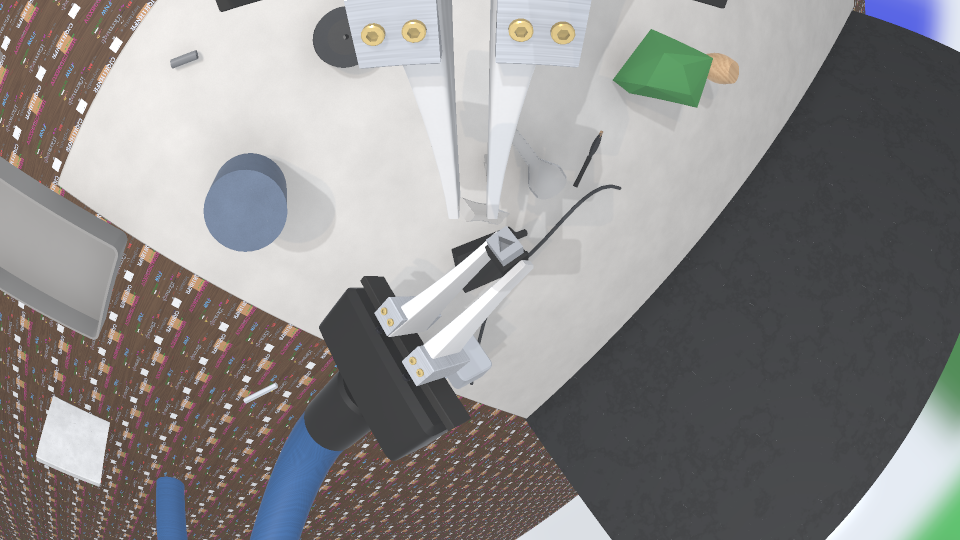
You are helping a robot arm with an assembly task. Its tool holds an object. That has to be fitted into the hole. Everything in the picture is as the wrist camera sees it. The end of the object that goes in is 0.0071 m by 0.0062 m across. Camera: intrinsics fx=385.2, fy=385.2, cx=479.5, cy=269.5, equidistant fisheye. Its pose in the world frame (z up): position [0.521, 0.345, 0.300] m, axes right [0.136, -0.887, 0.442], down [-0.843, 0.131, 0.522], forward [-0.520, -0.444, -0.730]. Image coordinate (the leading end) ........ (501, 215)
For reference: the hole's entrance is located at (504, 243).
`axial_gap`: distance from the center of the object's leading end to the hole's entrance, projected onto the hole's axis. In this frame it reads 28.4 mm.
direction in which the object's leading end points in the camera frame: [0.46, -0.06, 0.89]
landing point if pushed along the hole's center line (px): (507, 241)

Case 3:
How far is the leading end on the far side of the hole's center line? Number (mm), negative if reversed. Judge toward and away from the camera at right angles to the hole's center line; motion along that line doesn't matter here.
0.2

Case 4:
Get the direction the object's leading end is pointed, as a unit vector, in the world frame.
[-0.35, -0.81, -0.47]

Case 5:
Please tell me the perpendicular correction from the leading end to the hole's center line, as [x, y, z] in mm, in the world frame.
[-0.7, 1.4, -0.4]

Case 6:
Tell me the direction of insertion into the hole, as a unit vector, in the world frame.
[-0.74, -0.51, -0.45]

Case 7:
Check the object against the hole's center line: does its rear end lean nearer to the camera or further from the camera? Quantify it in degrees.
nearer, 17.4°

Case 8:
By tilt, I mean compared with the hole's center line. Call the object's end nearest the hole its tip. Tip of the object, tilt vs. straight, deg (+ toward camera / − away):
-17.4°

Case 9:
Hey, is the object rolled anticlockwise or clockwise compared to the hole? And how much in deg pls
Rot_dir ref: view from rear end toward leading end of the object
clockwise, 1.9°

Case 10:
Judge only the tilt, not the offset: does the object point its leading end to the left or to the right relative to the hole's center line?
right

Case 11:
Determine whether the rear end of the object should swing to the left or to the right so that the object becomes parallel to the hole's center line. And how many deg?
right, 22.8°
